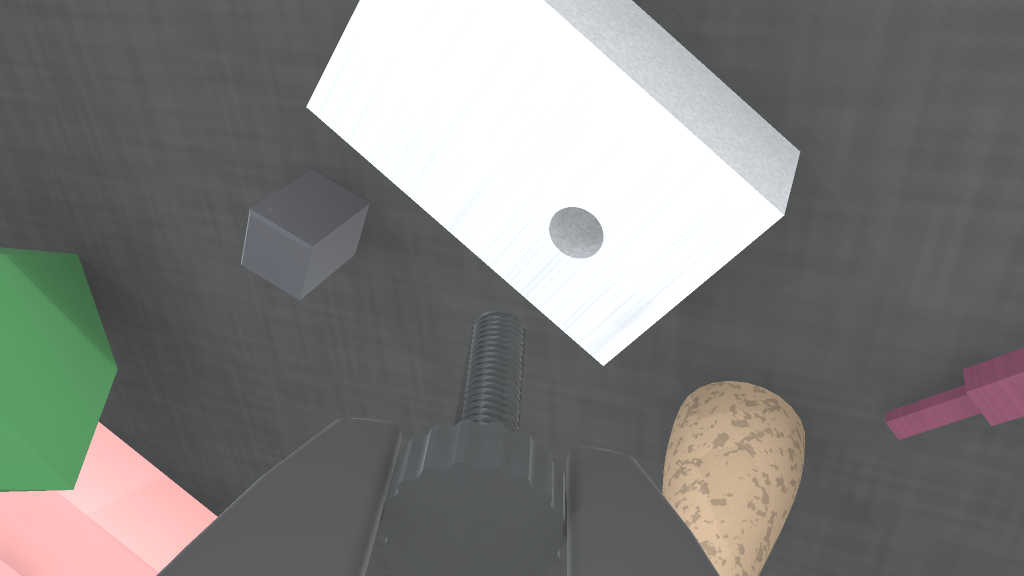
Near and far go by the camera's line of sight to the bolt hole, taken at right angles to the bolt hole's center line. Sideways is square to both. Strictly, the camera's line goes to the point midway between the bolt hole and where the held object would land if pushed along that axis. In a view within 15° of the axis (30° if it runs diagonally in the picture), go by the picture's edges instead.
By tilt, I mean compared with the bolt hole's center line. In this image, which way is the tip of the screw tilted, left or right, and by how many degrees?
Left, 16 degrees

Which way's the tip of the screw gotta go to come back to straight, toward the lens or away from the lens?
Toward

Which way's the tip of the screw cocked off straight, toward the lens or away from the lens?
Away

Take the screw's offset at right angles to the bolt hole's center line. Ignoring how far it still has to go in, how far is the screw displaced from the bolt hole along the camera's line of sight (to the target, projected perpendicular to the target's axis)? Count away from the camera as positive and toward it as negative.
+7.6 mm

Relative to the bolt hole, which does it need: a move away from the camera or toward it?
toward
